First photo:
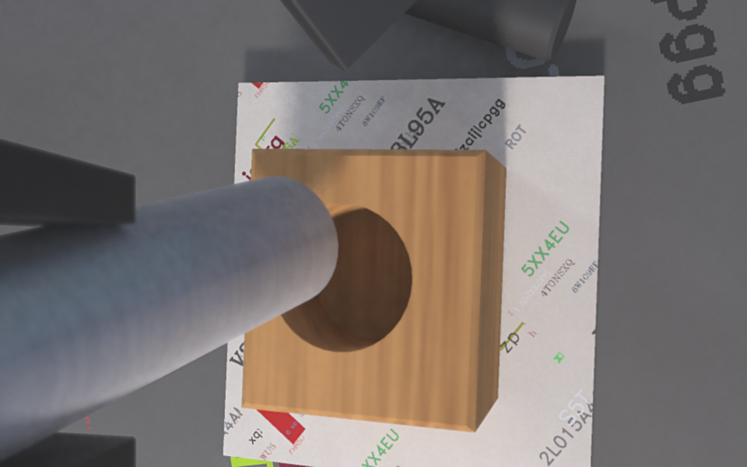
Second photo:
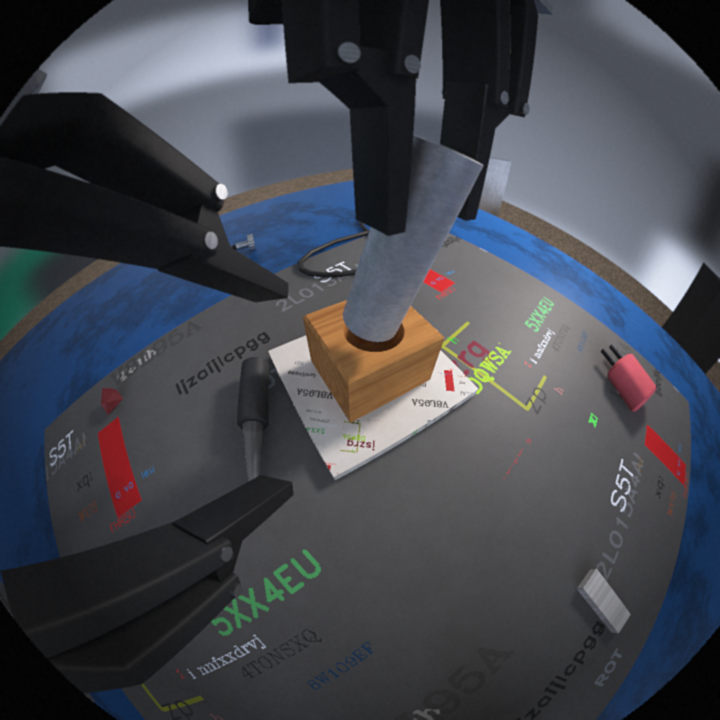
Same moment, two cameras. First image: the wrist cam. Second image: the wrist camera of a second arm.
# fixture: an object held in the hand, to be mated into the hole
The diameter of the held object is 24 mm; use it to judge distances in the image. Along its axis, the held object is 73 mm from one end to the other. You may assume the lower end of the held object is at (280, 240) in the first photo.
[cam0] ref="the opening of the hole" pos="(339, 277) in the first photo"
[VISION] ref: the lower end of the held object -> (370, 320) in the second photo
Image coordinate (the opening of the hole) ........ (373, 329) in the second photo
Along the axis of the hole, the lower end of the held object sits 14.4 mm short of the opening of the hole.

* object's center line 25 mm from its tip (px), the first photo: (194, 272)
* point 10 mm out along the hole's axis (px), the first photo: (322, 279)
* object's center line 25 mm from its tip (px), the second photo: (390, 272)
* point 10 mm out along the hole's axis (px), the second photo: (374, 313)
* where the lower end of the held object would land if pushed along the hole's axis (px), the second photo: (369, 343)
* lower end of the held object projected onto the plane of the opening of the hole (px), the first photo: (308, 241)
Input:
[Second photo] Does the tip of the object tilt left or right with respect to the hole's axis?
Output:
left
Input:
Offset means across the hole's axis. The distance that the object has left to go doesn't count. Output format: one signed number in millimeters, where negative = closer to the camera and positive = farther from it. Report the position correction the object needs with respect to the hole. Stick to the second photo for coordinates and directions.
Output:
10
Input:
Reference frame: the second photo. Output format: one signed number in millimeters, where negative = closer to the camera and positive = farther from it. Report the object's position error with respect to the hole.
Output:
-10
